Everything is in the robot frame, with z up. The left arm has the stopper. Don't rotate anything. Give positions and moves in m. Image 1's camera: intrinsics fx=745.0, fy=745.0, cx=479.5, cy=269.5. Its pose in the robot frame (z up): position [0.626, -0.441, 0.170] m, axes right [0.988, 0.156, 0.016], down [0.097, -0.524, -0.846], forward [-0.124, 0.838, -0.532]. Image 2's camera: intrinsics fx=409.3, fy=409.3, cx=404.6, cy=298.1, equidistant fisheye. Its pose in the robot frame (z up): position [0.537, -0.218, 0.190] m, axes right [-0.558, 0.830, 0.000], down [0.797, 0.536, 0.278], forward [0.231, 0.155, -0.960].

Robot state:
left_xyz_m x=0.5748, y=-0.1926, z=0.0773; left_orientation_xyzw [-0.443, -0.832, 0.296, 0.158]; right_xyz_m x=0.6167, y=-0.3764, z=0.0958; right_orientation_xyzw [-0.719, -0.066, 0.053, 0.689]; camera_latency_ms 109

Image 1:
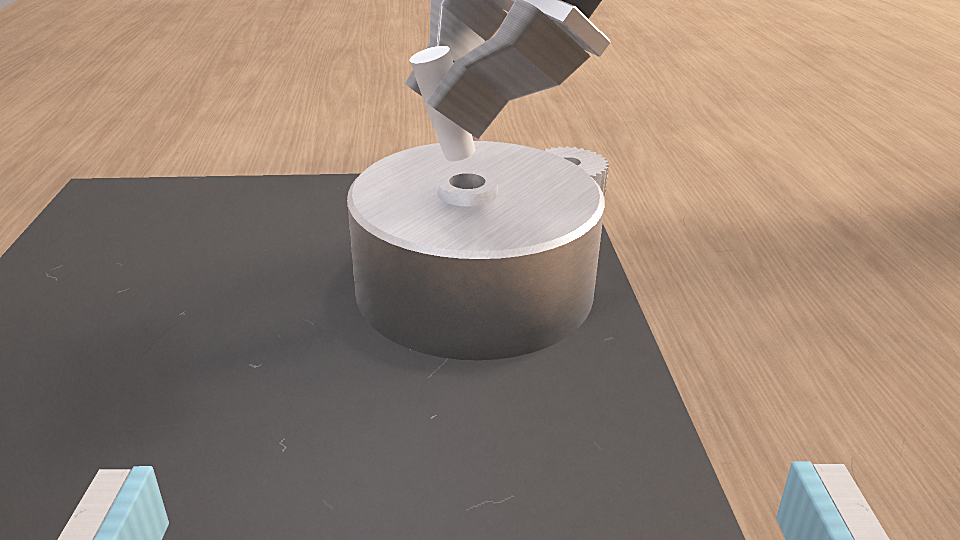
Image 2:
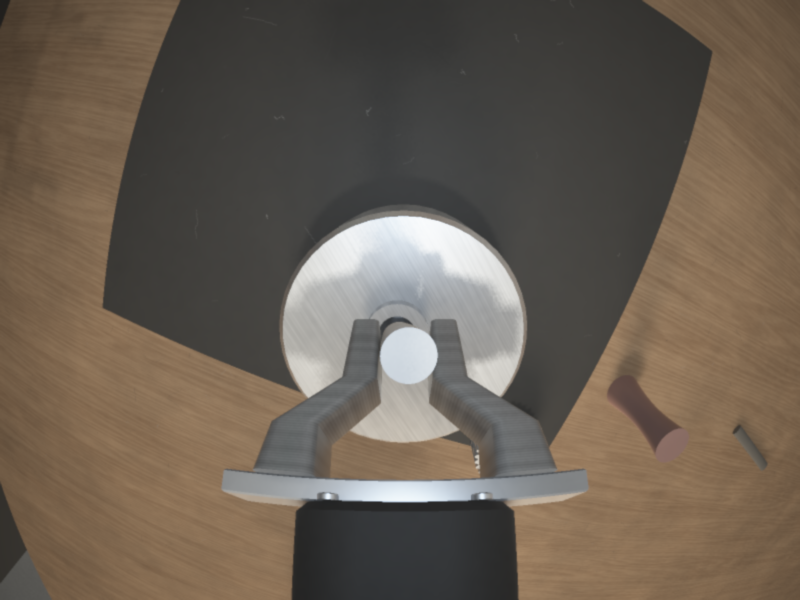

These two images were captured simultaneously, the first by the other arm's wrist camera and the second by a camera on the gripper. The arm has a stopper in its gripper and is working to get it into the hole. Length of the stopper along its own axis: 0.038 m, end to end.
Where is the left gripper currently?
x=0.5748, y=-0.1926, z=0.0773
